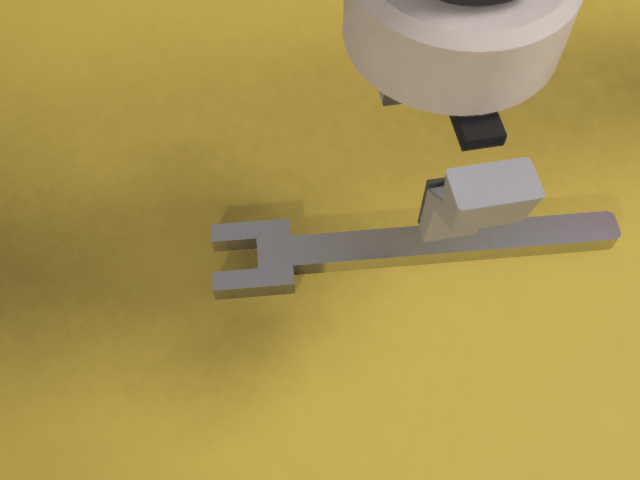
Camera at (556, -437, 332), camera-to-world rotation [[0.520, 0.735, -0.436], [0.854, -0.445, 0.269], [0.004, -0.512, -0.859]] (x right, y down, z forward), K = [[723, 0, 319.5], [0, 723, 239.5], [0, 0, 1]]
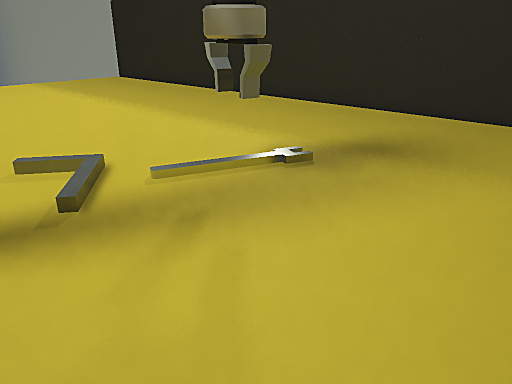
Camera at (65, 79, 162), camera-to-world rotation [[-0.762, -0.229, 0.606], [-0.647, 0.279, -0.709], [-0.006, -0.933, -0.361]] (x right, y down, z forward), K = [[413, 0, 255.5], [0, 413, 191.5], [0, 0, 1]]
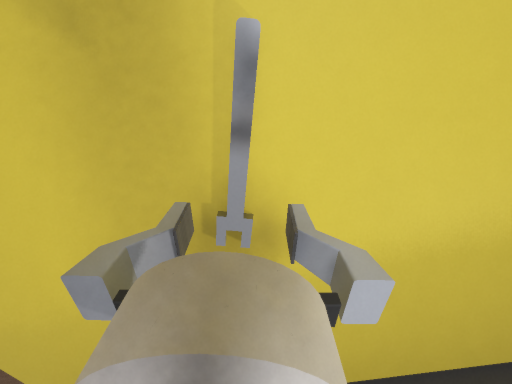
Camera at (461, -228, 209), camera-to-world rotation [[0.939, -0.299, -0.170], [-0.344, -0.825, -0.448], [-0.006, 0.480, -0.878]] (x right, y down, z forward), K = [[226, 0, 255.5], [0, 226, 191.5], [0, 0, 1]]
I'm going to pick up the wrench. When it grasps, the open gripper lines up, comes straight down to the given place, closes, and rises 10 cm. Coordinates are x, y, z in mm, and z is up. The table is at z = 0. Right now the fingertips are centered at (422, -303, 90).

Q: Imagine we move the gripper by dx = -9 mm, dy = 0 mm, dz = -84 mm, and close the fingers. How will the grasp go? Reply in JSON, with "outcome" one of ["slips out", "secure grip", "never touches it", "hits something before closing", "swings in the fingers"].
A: {"outcome": "secure grip"}

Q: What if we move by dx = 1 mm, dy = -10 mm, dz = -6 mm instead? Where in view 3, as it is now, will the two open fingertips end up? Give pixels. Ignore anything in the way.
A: (203, 222) and (291, 223)

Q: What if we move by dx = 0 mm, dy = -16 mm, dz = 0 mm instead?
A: (203, 235) and (293, 237)

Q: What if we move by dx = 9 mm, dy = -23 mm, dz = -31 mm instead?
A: (225, 213) and (300, 215)

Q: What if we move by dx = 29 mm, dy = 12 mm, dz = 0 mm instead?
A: (225, 186) and (327, 188)
